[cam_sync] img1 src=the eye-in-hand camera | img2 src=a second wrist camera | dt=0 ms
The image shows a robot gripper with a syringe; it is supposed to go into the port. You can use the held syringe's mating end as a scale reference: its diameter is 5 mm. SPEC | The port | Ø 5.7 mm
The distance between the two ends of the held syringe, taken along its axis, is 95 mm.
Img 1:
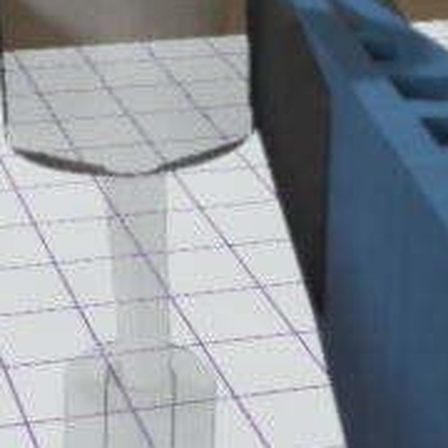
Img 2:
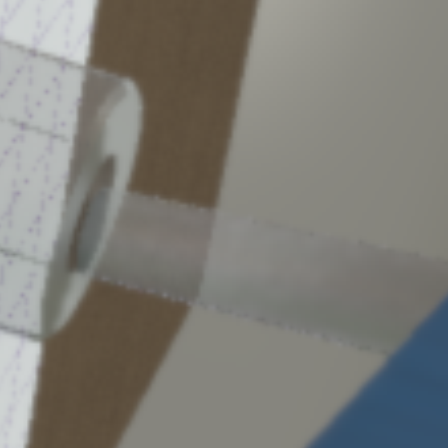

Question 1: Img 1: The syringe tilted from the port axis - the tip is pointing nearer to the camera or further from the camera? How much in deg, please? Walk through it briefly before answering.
Tip at (146, 374)
20 mm back along its center line: (131, 138)
If it were straight, that would be at (152, 138)
The difference has a component of 0.4 px nearer to the camera
At about 4.92 px/mm, that's 0.4 / 4.92 = 0.1 mm
Its back end leans asin(0.1 / 20) = 0° that way
So: 0°
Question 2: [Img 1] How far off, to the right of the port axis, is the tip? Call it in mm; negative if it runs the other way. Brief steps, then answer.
Tip at (146, 374), port at (140, 374)
Gap along the axis ≈ 0.3 mm
Pushed straight in, it lands at (146, 378)
Its miss has a component of 6.3 px to the right
Scale that way ≈ 12.4 px/mm
Offset = 6.3 / 12.4 = 0.5 mm
So: 0.5
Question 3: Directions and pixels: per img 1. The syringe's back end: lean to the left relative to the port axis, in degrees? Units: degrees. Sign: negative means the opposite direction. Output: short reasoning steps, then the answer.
Tip at (146, 374)
20 mm back along its center line: (131, 138)
If it were straight, that would be at (152, 138)
The difference has a component of 21.0 px to the left
At about 12.7 px/mm, that's 21.0 / 12.7 = 1.7 mm
Its back end leans asin(1.7 / 20) = 5° that way, so its tip points to the right
So: 5
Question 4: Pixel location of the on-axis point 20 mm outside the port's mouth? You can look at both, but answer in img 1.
(145, 139)
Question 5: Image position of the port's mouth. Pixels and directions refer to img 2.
(92, 213)
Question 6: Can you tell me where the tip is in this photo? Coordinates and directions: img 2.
(92, 230)
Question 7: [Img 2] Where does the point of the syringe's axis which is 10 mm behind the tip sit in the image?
(315, 284)
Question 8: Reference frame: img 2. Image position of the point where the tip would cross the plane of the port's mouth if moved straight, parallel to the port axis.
(85, 228)
